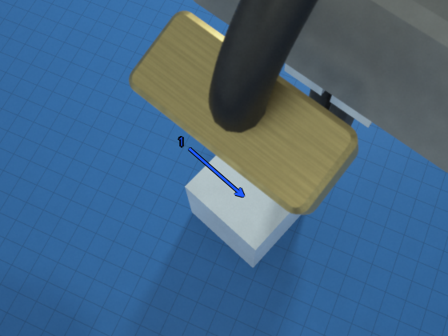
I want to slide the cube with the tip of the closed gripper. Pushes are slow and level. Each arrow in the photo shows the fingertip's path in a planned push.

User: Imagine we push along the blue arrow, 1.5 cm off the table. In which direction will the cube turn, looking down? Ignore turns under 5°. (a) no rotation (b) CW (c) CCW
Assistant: a
